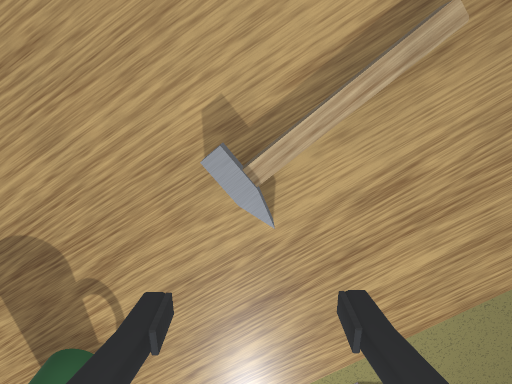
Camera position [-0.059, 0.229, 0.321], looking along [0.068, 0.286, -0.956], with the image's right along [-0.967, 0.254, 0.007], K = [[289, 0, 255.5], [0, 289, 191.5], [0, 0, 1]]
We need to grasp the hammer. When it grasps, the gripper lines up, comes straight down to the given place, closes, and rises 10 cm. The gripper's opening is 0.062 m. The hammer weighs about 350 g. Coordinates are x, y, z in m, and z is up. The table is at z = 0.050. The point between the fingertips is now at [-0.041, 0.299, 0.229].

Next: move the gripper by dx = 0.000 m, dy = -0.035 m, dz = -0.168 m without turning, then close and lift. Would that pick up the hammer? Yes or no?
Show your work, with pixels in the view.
Open fingertips: [210, 148] and [279, 147]
Their height above the table: 0.011 m
Way in: a finger hits the hammer at [208, 155].
Answer: No
